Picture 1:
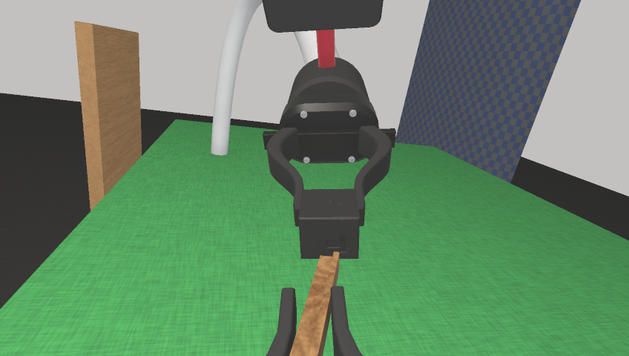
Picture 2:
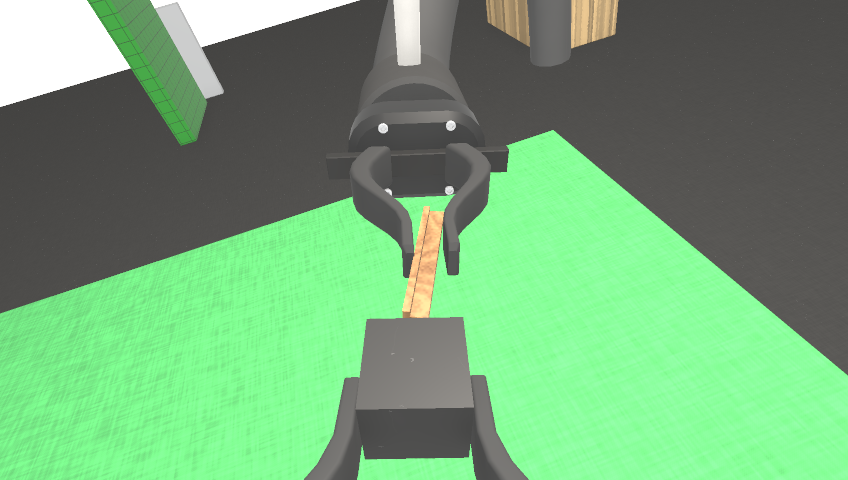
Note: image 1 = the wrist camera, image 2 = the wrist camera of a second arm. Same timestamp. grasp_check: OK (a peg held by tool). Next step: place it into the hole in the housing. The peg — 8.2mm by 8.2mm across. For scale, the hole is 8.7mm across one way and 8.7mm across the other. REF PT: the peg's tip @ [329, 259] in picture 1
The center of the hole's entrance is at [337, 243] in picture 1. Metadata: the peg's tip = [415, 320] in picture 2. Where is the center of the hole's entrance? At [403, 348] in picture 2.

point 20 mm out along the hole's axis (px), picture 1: [338, 274]
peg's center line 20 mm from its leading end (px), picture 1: [322, 290]
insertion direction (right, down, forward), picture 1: [0.05, -0.41, 0.91]
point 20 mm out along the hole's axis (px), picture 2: [405, 300]
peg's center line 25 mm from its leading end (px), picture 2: [425, 264]
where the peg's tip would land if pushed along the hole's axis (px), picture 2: [415, 347]
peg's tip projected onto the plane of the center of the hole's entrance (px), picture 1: [329, 243]

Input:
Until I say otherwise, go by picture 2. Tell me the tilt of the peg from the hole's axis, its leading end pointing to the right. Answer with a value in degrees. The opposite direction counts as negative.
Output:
-8

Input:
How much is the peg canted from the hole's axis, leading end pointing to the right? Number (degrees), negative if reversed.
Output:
-8

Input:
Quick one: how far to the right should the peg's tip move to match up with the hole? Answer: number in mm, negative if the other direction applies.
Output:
-3.4

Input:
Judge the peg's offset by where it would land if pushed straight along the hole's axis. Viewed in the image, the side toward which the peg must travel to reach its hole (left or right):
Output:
Left

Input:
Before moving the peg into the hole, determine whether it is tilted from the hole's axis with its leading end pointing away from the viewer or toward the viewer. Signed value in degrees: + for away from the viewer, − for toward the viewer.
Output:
6

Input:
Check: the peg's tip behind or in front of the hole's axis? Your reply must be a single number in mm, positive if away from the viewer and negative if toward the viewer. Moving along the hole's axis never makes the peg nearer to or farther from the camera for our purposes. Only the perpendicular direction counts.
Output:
-0.1
